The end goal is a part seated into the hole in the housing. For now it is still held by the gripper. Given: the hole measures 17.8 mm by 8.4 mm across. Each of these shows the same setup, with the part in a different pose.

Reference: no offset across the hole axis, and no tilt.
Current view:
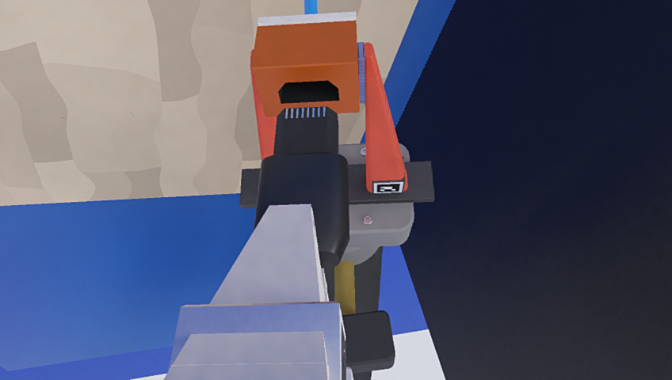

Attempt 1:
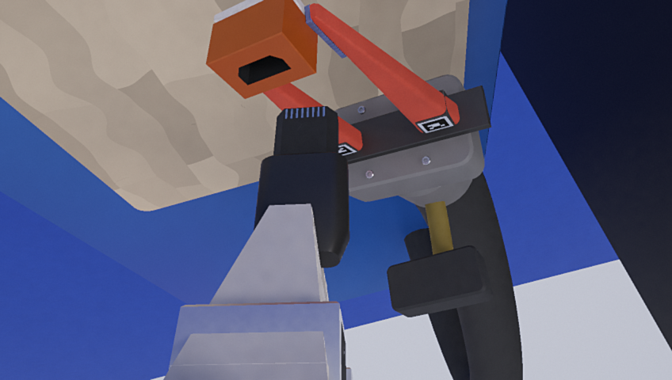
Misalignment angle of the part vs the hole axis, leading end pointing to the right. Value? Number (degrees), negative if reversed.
0
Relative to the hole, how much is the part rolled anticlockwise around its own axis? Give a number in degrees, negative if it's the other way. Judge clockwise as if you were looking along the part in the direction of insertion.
-23
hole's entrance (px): (261,69)
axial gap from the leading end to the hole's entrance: 25.6 mm
